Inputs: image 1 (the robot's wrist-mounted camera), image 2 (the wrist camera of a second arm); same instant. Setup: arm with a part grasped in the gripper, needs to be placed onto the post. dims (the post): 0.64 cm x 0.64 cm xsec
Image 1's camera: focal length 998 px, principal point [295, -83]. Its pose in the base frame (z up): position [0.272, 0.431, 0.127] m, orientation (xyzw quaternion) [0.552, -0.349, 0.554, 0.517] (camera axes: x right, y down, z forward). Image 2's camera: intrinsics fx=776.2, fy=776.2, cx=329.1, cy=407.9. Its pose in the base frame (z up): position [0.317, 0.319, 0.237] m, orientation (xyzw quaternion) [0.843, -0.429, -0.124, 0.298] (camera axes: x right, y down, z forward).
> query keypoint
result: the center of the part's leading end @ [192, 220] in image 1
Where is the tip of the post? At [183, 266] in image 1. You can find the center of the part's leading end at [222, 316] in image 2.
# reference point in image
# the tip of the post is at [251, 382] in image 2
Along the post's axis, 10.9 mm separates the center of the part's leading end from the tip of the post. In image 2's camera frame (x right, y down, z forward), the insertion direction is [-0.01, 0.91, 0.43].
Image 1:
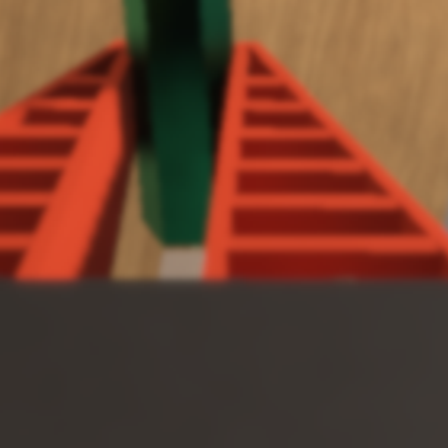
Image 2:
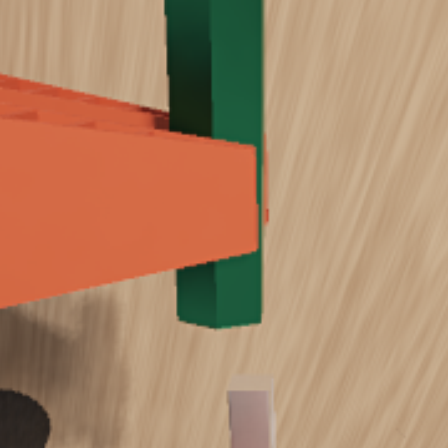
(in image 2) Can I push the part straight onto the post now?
Not yet. Twist the part 28.0 degrees counterclockwise, as seen from its tail end. Shift the part 3.8 mm right and 1.3 mm away from the camera. Then slide it straight on.
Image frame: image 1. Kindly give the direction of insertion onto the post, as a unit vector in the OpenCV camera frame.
[-0.01, 0.93, 0.38]
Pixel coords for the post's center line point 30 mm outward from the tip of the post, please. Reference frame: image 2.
[243, 176]
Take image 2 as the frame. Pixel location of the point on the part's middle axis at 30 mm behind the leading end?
[218, 88]
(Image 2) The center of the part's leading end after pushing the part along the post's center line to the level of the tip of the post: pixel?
[225, 386]
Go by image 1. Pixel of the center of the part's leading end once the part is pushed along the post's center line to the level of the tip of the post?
[194, 285]
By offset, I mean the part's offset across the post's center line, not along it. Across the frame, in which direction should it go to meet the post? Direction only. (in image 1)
left
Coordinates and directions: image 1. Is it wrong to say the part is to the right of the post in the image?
No
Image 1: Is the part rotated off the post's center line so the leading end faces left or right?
Right
